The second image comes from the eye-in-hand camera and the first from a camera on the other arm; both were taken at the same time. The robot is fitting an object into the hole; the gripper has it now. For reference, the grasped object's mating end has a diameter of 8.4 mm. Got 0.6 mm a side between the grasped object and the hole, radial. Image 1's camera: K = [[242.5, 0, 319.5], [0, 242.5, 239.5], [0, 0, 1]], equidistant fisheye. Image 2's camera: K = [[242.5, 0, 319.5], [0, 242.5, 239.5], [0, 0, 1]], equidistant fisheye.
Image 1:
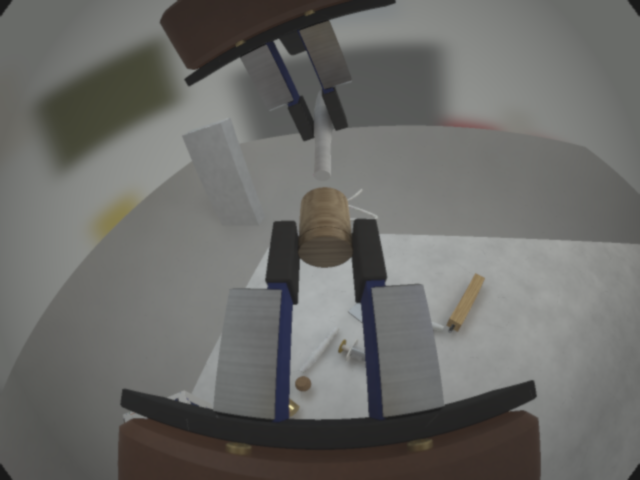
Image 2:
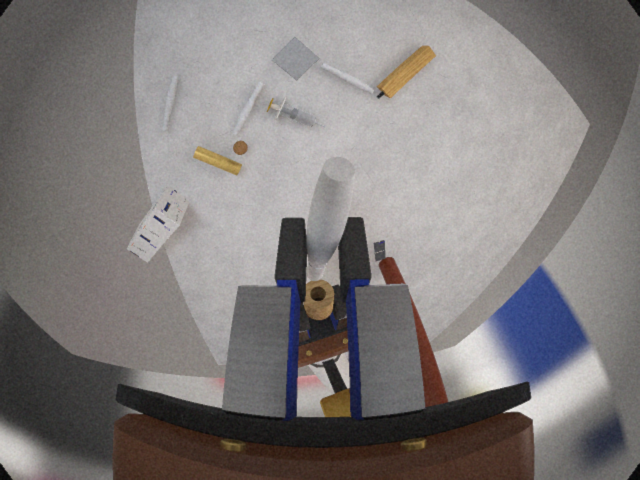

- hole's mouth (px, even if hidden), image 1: (324, 205)
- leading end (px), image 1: (322, 175)
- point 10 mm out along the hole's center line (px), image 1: (323, 189)
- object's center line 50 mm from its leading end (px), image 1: (323, 116)
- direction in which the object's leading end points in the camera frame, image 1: [-0.02, 0.90, -0.44]
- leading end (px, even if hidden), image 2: (314, 273)
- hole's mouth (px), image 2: (318, 293)
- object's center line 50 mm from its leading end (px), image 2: (324, 231)
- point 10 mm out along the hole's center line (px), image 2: (317, 287)
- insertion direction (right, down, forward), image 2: [0.01, 0.57, 0.82]
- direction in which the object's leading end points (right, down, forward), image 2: [-0.08, 0.40, 0.91]
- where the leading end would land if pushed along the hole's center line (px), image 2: (315, 290)
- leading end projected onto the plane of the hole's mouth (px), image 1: (323, 209)

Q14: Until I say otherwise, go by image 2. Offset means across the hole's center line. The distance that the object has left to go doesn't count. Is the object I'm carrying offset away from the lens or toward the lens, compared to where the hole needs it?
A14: It's offset away from the lens.

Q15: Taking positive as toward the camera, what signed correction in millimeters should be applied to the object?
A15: +2.0 mm

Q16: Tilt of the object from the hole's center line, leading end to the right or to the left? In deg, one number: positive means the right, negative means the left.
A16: -4.9

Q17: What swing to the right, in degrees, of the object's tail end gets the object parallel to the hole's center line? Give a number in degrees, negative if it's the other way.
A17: -4.9

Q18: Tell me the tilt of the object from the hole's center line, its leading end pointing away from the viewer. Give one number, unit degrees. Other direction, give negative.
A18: 11.3

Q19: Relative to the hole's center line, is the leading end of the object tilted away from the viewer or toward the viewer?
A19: away

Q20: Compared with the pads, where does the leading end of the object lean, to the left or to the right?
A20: left

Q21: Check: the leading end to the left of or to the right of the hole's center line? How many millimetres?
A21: left, 1.1 mm

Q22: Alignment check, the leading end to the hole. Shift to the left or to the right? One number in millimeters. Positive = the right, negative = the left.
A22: 1.1

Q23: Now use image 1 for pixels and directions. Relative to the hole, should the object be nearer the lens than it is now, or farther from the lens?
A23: Nearer

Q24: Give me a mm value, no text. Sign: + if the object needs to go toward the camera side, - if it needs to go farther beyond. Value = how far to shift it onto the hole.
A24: 2.2
